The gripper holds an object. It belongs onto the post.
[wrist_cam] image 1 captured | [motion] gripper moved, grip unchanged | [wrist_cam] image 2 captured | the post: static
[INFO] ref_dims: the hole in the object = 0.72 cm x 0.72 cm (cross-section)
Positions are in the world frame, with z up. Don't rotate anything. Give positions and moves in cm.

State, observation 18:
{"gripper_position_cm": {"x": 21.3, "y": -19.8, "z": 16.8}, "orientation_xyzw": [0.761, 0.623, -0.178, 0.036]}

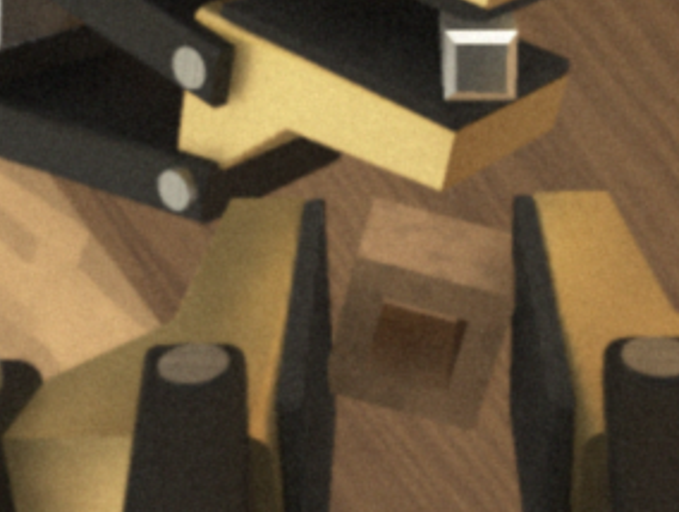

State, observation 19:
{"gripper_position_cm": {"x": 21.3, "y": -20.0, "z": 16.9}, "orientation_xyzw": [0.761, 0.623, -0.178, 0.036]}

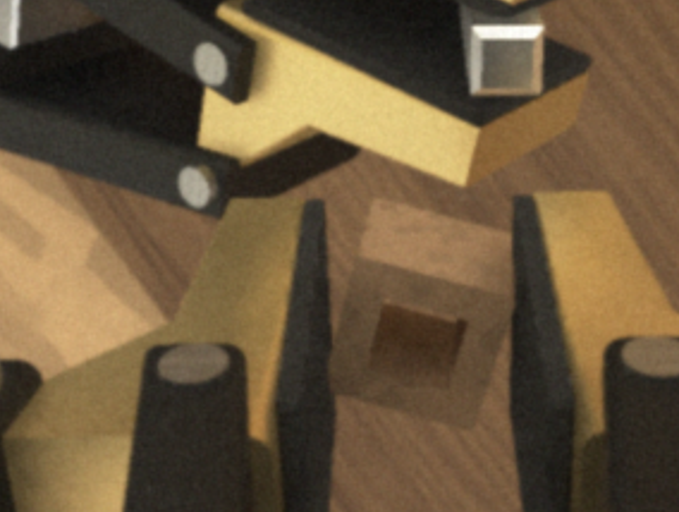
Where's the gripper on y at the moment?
-20.0
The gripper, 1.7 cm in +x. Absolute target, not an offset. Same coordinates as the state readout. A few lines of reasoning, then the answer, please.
Now at {"x": 21.3, "y": -20.0, "z": 16.9}
Move by {"x": 1.7, "y": 0.0, "z": 0.0}
x: 21.3 + 1.7 = 23.0
y: -20.0 + 0.0 = -20.0
z: 16.9 + 0.0 = 16.9
So: {"x": 23.0, "y": -20.0, "z": 16.9}
